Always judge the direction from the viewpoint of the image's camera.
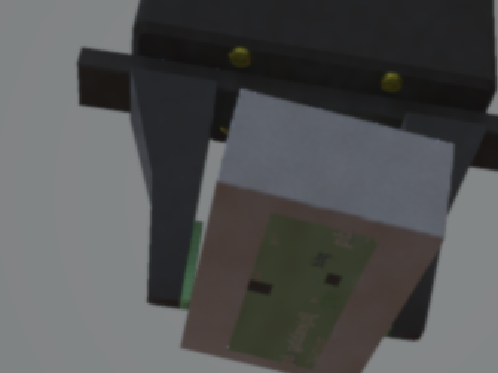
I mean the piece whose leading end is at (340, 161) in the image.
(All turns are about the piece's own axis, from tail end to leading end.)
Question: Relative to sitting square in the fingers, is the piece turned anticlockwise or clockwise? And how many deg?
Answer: Clockwise, 5°
